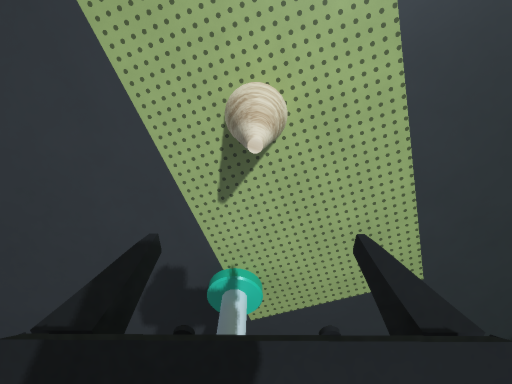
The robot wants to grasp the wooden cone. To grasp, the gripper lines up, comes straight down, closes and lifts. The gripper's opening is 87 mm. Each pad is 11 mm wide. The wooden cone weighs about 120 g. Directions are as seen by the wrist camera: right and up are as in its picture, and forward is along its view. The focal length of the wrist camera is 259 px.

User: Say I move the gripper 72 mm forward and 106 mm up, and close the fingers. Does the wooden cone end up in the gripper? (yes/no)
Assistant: no
